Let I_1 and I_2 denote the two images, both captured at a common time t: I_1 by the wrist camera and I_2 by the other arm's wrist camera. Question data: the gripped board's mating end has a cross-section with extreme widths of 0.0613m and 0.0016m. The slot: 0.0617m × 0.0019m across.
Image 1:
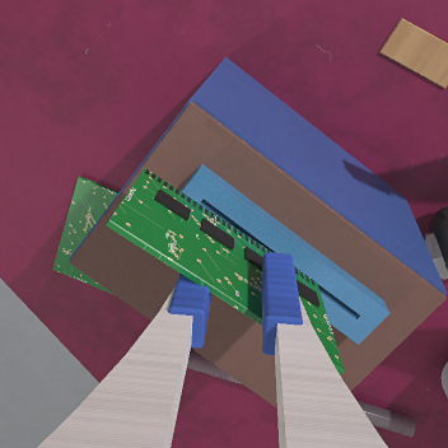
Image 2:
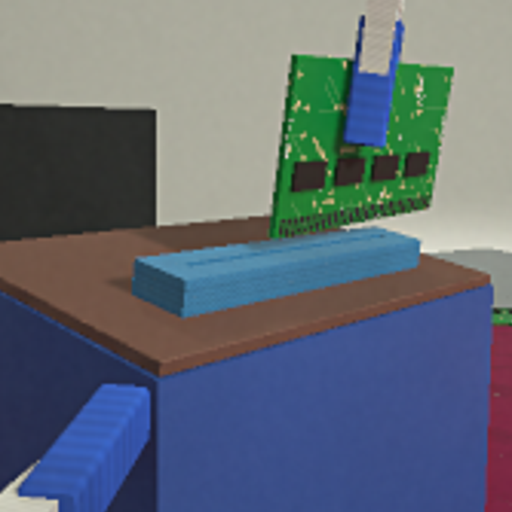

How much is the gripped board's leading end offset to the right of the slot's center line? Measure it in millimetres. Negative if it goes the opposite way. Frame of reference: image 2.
+13

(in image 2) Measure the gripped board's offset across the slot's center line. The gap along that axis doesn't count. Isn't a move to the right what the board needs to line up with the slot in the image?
No

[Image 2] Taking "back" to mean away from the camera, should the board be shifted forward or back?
forward

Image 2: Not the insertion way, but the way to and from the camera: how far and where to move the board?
15 mm closer to the camera

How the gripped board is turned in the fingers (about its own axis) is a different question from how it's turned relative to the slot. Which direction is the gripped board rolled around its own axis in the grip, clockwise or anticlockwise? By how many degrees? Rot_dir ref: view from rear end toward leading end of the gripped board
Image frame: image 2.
31.7° clockwise

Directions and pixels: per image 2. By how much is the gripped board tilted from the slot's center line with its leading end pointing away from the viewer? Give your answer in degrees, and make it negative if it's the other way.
+2.2

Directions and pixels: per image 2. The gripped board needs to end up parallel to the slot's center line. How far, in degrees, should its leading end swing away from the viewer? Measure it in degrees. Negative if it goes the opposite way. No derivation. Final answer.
-2.2

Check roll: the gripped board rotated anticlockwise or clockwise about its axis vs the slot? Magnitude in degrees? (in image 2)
2.4° anticlockwise
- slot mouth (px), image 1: (281, 260)
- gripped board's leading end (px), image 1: (231, 228)
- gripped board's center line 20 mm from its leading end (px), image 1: (230, 261)
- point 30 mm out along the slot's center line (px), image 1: (288, 321)
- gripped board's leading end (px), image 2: (359, 221)
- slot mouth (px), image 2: (298, 247)
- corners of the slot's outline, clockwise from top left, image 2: (186, 263), (378, 234), (384, 236), (193, 265)
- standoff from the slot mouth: 4 mm
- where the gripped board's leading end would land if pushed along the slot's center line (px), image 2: (356, 240)
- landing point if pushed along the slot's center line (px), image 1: (232, 221)

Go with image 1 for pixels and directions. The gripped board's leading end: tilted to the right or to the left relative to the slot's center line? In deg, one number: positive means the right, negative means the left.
-2.2

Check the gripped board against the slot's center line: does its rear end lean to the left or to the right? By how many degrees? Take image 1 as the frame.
2.2° right

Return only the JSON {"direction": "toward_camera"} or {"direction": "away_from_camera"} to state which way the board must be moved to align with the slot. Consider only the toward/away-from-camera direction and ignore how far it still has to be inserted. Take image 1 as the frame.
{"direction": "away_from_camera"}

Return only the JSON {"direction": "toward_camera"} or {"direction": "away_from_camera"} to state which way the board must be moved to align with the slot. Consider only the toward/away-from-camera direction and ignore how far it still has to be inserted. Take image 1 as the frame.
{"direction": "away_from_camera"}
